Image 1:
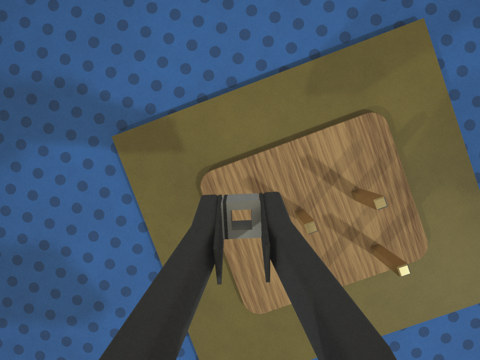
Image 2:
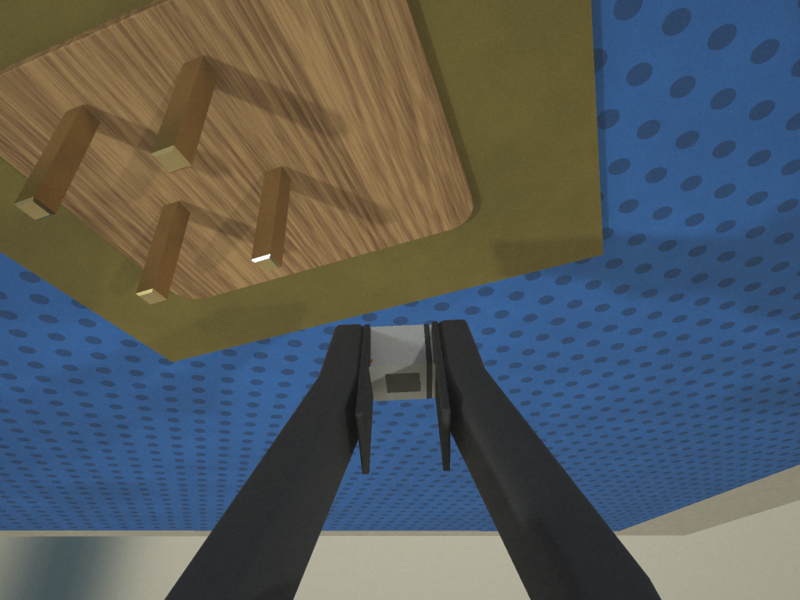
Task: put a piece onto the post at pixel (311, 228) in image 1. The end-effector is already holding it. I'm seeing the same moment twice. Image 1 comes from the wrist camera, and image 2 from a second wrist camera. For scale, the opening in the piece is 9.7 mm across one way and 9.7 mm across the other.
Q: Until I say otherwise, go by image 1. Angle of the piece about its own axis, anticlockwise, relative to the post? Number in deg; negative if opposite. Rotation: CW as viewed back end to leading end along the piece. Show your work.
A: Across its leading end, its midline runs from [223, 212] to [259, 210]
Matched to the post, that would run from [224, 217] to [258, 205]
So it's rolled about 18° clockwise
Answer: -18

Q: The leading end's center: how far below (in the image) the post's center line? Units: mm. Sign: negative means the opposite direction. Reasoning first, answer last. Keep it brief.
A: Leading end at [241, 211], post at [311, 228]
Gap along the axis ≈ 21.2 mm
Pushed straight on, it lands at [242, 204]
Its miss has a component of 23.3 px toward the top of the picture
Scale that way ≈ 1.72 px/mm
Offset = 23.3 / 1.72 = 13.5 mm
Answer: -13.5

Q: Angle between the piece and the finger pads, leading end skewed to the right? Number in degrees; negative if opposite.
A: 0

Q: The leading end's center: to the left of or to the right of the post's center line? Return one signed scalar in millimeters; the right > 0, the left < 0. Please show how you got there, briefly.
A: Leading end at [241, 211], post at [311, 228]
Gap along the axis ≈ 21.2 mm
Pushed straight on, it lands at [242, 204]
Its miss has a component of 69.3 px to the left
Scale that way ≈ 1.74 px/mm
Offset = 69.3 / 1.74 = 39.8 mm
Answer: -39.8

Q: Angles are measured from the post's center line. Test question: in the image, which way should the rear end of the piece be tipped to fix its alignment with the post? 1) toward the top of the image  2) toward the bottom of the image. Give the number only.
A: 1

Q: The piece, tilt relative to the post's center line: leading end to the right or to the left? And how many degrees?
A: 2 degrees left

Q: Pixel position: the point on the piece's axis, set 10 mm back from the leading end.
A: [241, 217]

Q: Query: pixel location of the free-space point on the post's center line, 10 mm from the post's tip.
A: [315, 232]

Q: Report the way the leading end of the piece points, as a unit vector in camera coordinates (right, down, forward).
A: [-0.01, -0.18, 0.98]

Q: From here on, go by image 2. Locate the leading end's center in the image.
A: [402, 343]

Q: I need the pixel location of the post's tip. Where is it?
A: [266, 265]

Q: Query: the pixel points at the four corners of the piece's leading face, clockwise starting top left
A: [369, 326], [432, 323], [431, 359], [374, 362]

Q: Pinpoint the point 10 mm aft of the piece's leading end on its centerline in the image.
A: [402, 371]

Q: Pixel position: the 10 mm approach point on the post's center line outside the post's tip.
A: [262, 291]

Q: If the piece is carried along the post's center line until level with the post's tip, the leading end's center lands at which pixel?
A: [398, 287]
